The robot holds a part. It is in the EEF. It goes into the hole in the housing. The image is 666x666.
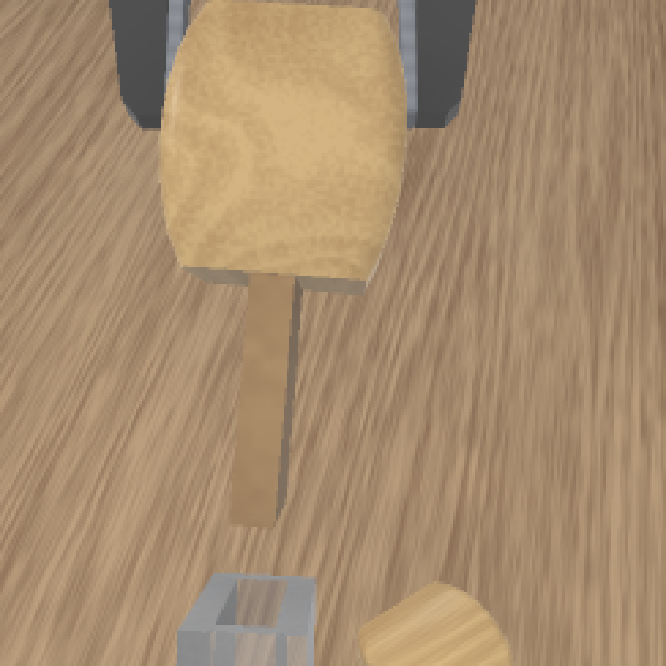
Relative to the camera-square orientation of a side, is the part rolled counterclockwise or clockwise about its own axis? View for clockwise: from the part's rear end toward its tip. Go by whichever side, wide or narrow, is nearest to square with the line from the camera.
Clockwise

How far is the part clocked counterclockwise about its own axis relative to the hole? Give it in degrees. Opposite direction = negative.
0

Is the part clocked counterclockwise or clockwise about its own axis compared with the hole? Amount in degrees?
0°

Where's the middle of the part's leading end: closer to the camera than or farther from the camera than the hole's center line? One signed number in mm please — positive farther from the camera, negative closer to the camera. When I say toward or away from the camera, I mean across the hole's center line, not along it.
+6

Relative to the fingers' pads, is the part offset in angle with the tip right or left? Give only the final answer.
Left
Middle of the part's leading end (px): (259, 513)
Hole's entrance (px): (254, 600)
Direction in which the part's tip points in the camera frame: [-0.08, 0.99, -0.14]
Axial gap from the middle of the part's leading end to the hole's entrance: 7 mm
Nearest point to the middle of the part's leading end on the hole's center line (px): (257, 522)
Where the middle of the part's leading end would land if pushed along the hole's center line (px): (257, 588)
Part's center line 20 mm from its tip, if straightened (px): (265, 299)
